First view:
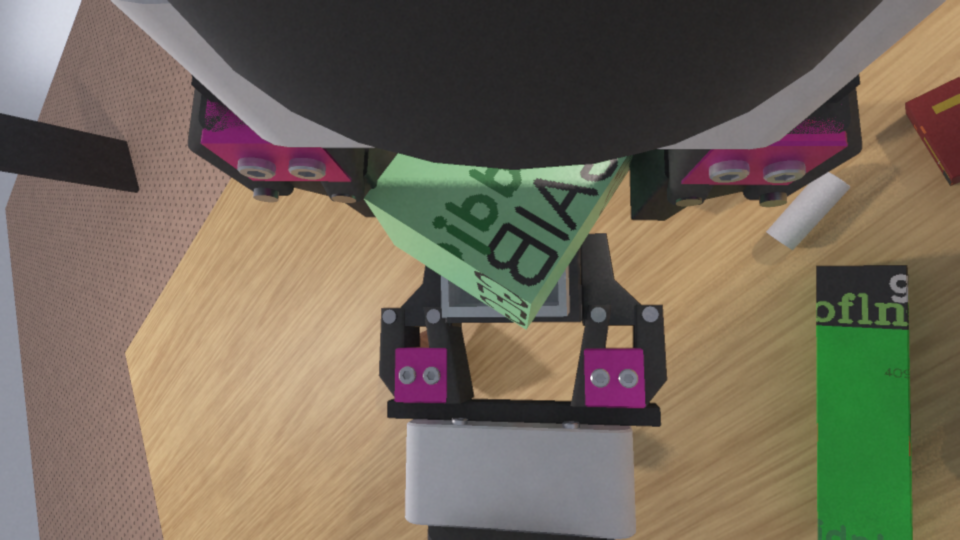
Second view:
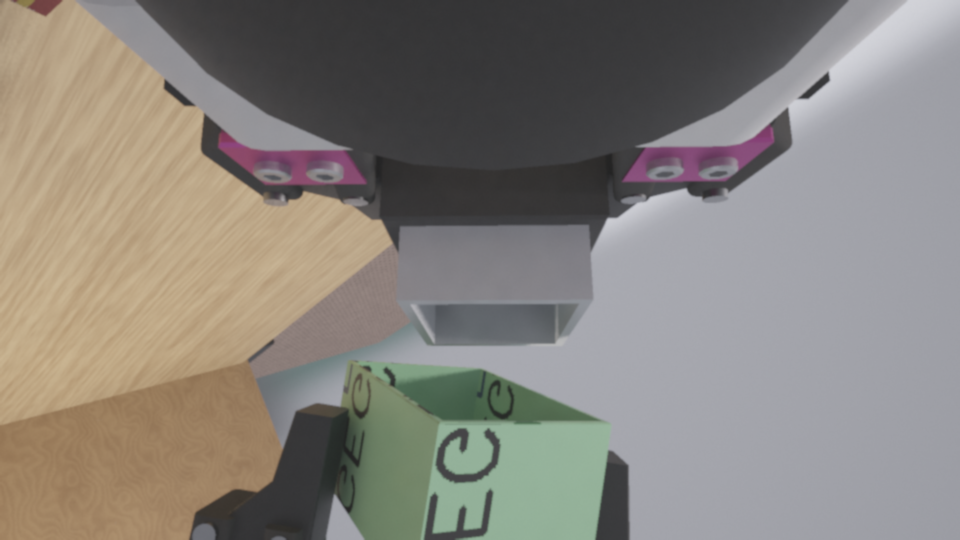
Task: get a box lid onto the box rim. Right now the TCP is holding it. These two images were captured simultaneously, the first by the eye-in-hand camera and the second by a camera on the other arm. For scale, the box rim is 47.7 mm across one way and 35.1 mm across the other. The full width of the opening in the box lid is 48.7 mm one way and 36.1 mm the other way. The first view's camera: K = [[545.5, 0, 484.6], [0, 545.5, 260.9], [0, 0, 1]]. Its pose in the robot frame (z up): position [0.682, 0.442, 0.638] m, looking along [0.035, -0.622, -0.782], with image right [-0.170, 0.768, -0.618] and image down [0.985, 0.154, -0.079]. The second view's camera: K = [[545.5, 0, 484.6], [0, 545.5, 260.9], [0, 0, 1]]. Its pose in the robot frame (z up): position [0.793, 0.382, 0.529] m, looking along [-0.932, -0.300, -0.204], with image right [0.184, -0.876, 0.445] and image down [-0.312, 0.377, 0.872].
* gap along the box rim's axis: 1.2 cm
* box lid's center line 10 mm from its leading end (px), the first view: (516, 187)

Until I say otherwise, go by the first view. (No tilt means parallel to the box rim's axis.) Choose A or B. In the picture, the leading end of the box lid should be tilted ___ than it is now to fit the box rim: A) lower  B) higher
B

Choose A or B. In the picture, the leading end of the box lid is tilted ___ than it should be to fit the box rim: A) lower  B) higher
A
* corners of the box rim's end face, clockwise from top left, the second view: (396, 300), (593, 299), (562, 345), (427, 346)
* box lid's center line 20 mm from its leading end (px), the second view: (452, 478)
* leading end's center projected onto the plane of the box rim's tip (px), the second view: (467, 332)
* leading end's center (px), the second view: (466, 388)
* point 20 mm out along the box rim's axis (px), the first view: (486, 226)

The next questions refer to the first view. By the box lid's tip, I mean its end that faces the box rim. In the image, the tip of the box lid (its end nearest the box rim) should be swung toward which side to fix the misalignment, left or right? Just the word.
right

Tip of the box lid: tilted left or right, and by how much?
Left by 9°
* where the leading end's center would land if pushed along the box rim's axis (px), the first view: (522, 208)
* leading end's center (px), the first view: (516, 203)

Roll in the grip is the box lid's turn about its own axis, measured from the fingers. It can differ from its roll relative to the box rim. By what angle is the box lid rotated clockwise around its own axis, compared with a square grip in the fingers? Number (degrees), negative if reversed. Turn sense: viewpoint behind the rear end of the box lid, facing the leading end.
32

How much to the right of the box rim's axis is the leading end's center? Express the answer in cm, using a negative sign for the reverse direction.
0.6

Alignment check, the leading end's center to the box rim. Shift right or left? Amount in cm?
0.6 cm left

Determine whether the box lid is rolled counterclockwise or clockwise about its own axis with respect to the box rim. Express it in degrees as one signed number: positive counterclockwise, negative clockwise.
-33

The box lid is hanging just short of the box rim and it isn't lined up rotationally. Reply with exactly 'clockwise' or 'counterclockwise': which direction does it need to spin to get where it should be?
counterclockwise

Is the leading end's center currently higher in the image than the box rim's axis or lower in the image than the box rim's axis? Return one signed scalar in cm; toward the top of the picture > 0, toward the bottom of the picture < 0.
0.6

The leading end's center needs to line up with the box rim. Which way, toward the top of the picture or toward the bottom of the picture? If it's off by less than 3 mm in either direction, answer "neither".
down
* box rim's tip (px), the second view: (494, 327)
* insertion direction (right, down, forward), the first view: [0.20, 0.00, 0.98]
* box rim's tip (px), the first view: (500, 230)

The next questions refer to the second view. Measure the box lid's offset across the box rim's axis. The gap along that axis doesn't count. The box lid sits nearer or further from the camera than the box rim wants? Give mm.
Further, 6 mm.

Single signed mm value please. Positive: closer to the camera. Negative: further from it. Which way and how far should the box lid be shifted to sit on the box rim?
6

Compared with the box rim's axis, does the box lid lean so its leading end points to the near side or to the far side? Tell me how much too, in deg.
16° to the near side

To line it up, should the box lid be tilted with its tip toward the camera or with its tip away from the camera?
Tilt it 16° with its tip away from the camera.

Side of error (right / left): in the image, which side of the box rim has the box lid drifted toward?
Left
